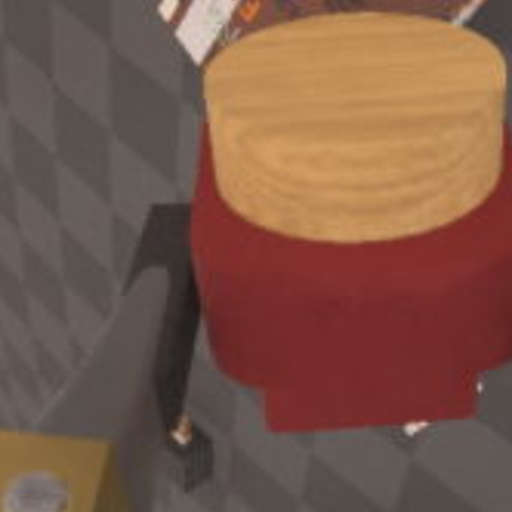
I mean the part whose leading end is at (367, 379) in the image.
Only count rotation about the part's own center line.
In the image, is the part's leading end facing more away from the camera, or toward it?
Away

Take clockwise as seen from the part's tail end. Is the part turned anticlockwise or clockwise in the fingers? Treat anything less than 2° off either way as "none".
Anticlockwise

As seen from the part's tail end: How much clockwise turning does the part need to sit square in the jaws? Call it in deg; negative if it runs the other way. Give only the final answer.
4

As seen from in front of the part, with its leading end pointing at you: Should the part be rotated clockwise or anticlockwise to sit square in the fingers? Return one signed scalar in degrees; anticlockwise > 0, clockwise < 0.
4

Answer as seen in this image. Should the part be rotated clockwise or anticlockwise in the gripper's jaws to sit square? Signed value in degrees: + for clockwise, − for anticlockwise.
4
